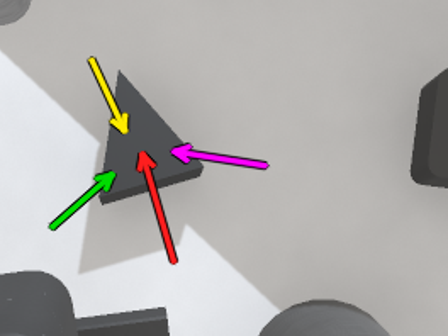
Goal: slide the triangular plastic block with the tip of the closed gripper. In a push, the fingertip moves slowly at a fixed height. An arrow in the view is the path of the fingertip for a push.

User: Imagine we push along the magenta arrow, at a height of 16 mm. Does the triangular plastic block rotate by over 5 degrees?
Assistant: Yes
